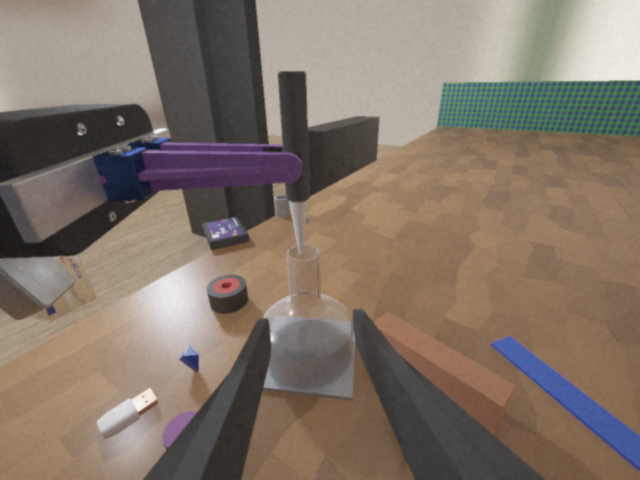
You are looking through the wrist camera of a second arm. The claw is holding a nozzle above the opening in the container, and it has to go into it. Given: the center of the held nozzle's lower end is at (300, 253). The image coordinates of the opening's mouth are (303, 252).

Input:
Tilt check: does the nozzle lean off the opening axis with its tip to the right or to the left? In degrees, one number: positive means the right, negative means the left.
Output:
0
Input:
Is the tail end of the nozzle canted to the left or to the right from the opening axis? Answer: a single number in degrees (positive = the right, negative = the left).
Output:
0
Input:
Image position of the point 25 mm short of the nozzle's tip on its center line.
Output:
(299, 217)
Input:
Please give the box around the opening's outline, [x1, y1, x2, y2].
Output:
[288, 245, 317, 259]
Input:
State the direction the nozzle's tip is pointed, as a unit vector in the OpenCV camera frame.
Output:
[0.01, 0.89, 0.46]
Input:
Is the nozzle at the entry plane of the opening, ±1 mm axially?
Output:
yes
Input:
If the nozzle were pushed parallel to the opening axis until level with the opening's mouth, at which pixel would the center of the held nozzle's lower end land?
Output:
(300, 253)
